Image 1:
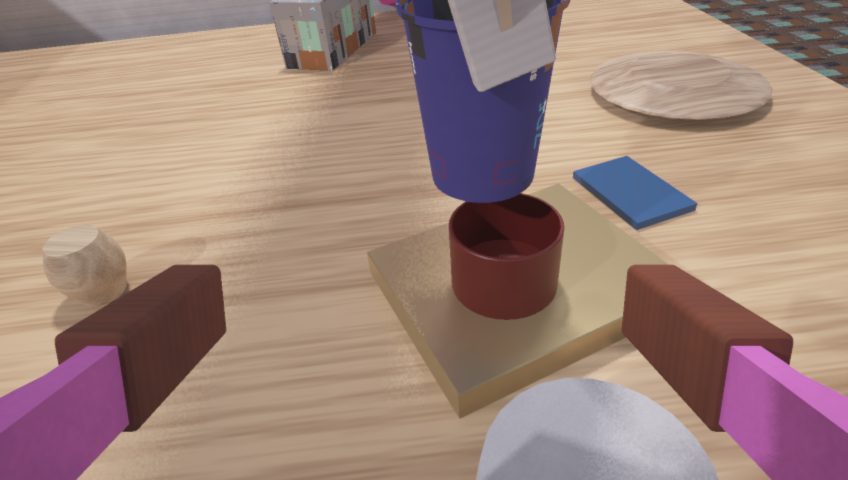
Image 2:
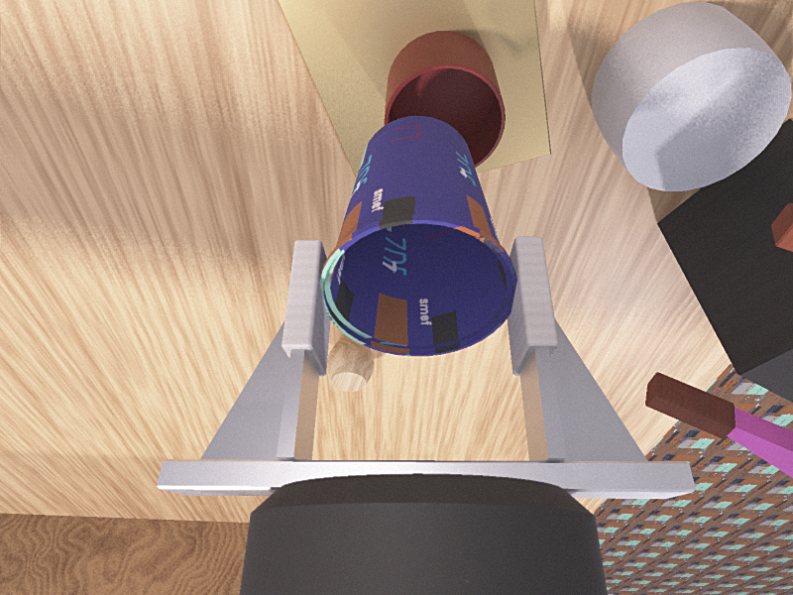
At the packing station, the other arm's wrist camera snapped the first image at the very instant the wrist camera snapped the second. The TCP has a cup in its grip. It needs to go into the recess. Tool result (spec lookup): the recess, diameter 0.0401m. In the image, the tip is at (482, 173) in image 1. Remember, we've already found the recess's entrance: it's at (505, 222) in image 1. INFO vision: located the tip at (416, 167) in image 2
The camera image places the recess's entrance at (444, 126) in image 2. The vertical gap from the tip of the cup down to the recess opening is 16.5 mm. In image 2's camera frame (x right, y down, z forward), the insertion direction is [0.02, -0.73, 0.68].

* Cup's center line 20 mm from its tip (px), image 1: (482, 123)
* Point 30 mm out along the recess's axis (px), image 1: (507, 151)
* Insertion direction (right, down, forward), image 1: [0.08, 0.78, 0.63]
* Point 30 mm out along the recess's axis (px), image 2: (448, 173)
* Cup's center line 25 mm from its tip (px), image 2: (417, 212)
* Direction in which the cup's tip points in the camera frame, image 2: [0.02, -0.73, 0.68]
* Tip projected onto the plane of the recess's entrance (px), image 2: (416, 142)
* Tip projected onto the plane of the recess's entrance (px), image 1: (482, 210)
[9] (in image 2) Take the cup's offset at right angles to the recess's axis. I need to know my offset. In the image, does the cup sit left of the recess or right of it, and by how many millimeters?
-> Left of it, 10.2 mm
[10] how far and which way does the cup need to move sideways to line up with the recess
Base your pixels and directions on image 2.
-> 10.2 mm right
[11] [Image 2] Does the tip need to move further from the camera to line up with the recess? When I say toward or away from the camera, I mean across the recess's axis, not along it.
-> No
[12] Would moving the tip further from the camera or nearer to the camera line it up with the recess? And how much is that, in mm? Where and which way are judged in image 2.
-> 5.4 mm nearer
